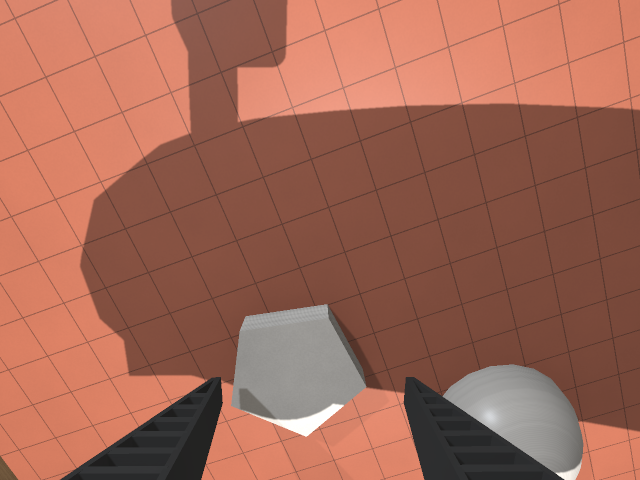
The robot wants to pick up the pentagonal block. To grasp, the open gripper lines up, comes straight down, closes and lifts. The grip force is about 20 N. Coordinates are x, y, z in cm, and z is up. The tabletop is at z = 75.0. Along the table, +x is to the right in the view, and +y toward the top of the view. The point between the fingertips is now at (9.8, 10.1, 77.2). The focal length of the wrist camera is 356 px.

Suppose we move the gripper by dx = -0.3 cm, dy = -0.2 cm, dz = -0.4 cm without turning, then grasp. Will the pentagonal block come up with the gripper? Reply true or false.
false

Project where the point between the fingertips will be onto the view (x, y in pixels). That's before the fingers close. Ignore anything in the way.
(307, 387)

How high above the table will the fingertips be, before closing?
1.8 cm
